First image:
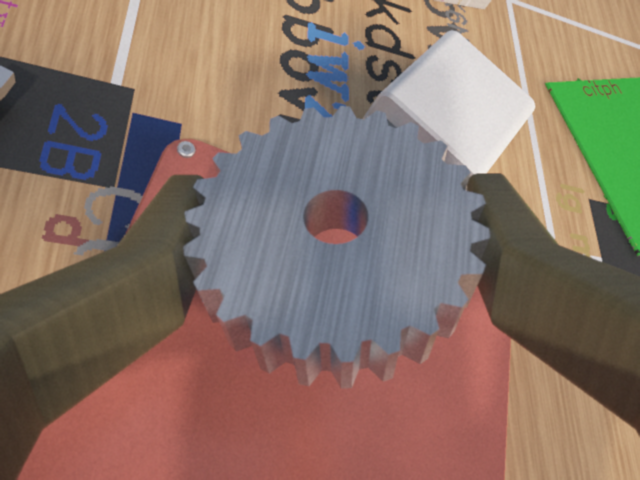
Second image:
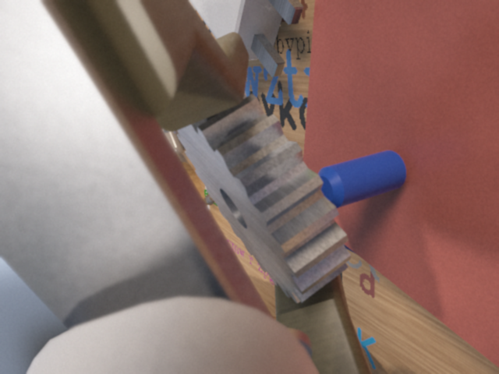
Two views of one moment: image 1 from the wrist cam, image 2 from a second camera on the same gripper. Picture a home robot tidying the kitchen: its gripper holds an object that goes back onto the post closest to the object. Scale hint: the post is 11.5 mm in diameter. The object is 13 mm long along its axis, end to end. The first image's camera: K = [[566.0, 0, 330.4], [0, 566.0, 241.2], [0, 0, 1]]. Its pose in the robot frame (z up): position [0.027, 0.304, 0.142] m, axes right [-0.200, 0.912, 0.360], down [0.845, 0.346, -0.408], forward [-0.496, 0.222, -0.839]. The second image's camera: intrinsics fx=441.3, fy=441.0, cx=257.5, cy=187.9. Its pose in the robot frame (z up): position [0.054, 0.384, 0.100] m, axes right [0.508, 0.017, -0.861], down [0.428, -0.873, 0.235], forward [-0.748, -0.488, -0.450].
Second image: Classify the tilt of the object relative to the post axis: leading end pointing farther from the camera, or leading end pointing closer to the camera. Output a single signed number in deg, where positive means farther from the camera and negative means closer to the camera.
-14
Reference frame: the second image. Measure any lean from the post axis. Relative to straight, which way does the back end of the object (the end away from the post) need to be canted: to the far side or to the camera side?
Camera side
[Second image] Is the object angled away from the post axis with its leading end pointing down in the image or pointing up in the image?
up
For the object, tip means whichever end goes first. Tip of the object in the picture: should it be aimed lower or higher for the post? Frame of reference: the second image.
lower
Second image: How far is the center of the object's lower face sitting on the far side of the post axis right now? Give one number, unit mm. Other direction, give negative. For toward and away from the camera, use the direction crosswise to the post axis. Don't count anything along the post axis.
0
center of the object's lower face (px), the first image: (336, 253)
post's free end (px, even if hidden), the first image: (292, 283)
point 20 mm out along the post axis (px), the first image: (324, 246)
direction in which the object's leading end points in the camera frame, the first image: [0.01, 0.53, 0.85]
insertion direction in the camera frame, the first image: [-0.36, 0.41, 0.84]
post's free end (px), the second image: (324, 189)
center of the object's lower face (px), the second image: (277, 179)
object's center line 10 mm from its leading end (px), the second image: (244, 201)
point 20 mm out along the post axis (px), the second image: (259, 208)
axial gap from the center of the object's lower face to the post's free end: 13 mm
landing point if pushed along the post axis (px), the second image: (317, 168)
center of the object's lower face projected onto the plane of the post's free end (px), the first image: (315, 275)
